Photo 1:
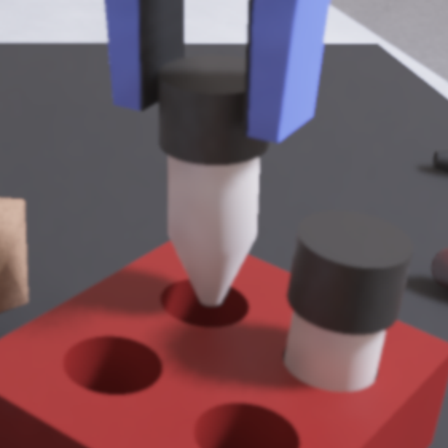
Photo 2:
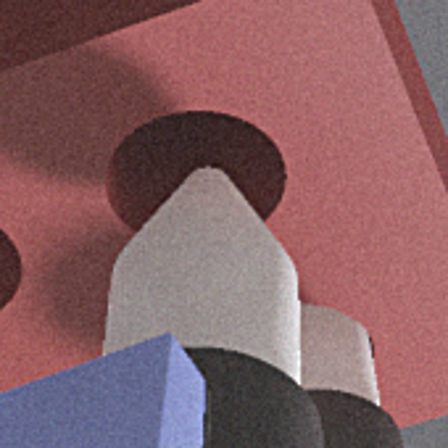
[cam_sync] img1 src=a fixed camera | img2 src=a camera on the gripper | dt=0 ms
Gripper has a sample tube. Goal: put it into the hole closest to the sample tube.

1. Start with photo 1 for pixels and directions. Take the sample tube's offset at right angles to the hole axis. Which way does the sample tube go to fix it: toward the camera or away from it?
Toward the camera, 1 mm.

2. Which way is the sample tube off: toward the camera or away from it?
Away from the camera, 1 mm.

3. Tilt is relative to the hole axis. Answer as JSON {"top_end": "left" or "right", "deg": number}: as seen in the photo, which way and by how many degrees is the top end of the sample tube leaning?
{"top_end": "left", "deg": 6}

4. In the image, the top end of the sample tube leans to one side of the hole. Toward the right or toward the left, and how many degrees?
Toward the left, 6°

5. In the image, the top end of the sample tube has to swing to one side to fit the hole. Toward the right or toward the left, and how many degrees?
Toward the right, 6°

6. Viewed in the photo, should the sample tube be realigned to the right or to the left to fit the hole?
Left

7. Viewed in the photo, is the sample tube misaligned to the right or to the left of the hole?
Right

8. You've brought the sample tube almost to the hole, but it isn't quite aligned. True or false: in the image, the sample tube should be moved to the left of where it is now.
True
